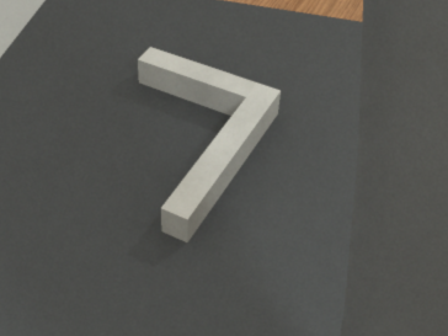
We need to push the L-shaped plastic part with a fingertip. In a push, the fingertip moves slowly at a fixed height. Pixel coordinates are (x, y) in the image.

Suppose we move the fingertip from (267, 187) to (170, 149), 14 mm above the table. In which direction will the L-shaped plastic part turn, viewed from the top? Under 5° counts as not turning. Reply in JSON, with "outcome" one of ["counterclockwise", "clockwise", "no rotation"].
{"outcome": "clockwise"}
